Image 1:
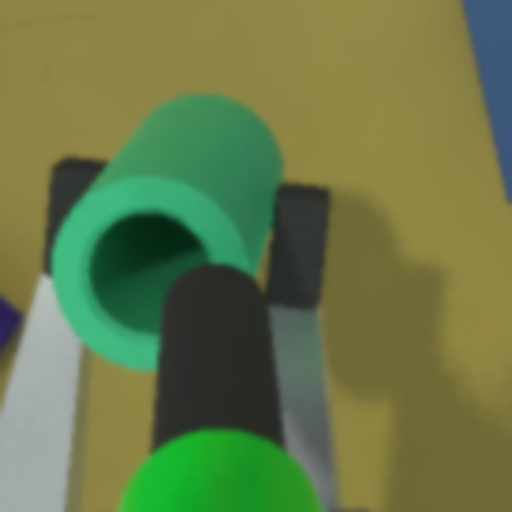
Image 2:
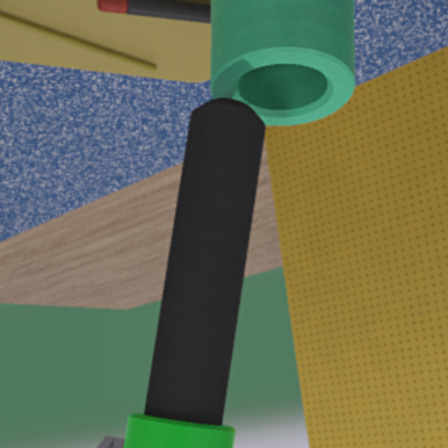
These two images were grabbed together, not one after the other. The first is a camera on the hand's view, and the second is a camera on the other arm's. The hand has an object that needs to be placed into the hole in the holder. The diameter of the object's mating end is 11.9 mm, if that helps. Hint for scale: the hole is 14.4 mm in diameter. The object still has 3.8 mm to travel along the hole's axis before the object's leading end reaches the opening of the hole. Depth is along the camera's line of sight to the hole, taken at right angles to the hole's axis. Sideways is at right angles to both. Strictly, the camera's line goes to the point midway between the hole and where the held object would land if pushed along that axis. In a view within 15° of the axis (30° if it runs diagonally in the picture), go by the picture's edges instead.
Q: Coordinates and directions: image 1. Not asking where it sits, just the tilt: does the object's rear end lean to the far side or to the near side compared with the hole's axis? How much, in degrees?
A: near side, 4°
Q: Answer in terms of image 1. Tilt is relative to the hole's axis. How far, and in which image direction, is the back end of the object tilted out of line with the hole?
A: 7° to the right
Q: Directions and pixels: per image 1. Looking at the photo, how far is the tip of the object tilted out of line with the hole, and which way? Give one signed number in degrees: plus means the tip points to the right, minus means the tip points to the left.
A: -7°
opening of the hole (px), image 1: (148, 276)
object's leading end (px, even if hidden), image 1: (215, 309)
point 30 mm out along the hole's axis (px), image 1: (92, 381)
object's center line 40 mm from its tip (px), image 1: (218, 476)
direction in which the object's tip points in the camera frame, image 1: [-0.01, -0.12, 0.99]
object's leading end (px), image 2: (230, 111)
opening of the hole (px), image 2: (282, 92)
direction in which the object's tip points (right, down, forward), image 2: [0.14, -0.99, 0.06]
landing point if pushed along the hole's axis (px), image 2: (230, 87)
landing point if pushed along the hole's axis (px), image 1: (219, 297)
